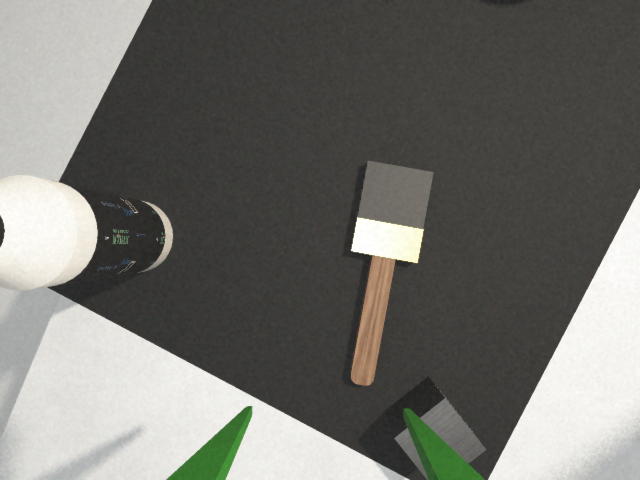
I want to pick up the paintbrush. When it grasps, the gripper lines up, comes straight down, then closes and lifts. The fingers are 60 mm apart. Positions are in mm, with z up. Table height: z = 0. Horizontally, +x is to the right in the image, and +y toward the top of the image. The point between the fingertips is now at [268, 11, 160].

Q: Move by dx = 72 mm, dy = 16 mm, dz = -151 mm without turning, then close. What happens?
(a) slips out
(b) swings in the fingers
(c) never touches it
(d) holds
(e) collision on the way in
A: e

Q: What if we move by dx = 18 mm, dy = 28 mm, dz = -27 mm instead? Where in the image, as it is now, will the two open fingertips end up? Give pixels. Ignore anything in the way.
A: [301, 326] and [431, 328]

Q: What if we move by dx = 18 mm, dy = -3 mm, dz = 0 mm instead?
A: [297, 417] and [449, 419]

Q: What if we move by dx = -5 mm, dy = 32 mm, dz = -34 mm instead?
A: [255, 314] and [379, 315]
